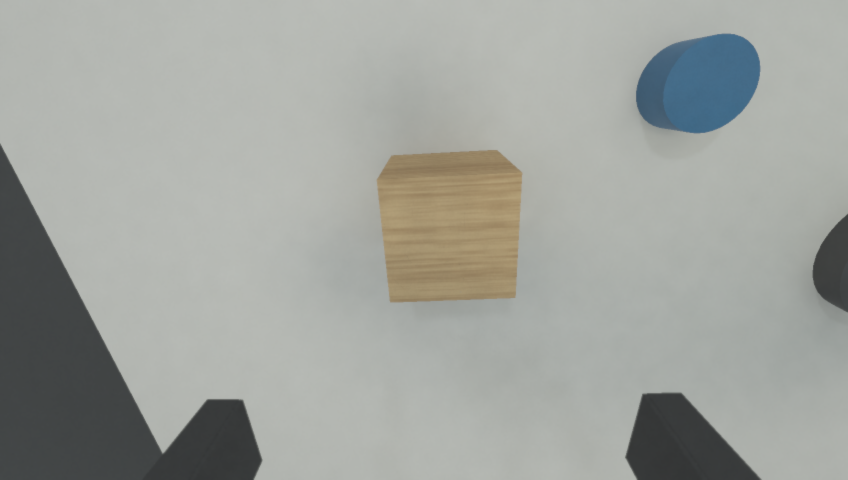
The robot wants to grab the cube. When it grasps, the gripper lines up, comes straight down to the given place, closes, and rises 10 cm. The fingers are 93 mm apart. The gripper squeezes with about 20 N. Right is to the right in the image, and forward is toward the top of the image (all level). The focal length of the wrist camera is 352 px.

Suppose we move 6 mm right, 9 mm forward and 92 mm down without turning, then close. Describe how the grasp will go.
It's held firmly, and lifts cleanly.
